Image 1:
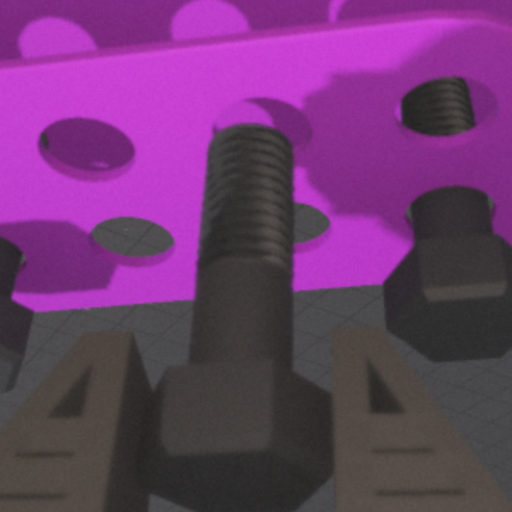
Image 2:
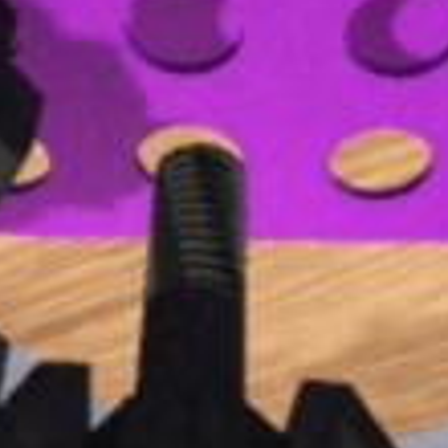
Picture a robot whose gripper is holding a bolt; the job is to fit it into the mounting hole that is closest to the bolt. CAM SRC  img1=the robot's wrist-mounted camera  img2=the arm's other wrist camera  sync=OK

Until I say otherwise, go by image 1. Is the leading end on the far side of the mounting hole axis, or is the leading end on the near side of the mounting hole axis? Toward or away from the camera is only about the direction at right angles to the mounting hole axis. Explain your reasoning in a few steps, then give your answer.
Image 1: leading end at [250, 150], mounting hole at [262, 132]
Image 2: leading end at [201, 173], mounting hole at [189, 163]
Let g be the gap along the axis, d the offset away from image 1's camera, and s the offset to the right in image 1
s ≈ -1.4 mm
In image 1 it looks 2.4 mm out along the axis: 0.73 g + 0.68 d + 0.01 s = 2.4
In image 2 it looks 1.1 mm out along the axis: 0.73 g - 0.68 d - 0.1 s = 1.1
Solving: g = 2.3 mm, d = 1.1 mm
Answer: Far side

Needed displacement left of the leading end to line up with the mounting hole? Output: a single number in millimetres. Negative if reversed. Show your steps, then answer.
Leading end at [250, 150], mounting hole at [262, 132]
Gap along the axis ≈ 2.3 mm
Pushed straight in, it lands at [251, 137]
Its miss has a component of 10.6 px left
Scale that way ≈ 7.39 px/mm
Offset = 10.6 / 7.39 = 1.4 mm
Answer: -1.4
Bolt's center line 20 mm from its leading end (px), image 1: [244, 274]
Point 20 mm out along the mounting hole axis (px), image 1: [257, 254]
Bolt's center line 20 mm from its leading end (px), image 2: [194, 304]
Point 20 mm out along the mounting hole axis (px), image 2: [181, 290]
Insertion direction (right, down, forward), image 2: [0.01, -0.76, 0.65]
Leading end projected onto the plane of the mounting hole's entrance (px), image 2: [201, 159]

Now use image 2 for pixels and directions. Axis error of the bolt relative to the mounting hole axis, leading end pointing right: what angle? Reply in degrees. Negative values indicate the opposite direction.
0
